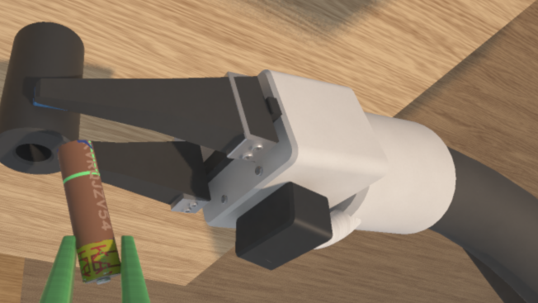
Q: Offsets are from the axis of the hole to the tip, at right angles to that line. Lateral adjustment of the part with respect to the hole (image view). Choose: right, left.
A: Left

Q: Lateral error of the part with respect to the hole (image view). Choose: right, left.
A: Right

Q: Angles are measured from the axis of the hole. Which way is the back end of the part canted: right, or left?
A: It's canted right.

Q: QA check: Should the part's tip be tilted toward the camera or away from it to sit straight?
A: The tip should be tilted 9.7° away from the camera.

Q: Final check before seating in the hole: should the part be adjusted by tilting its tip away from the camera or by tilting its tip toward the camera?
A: It should be adjusted by tilting its tip 9.7° away from the camera.

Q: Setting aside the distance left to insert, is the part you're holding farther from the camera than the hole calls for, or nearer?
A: Nearer
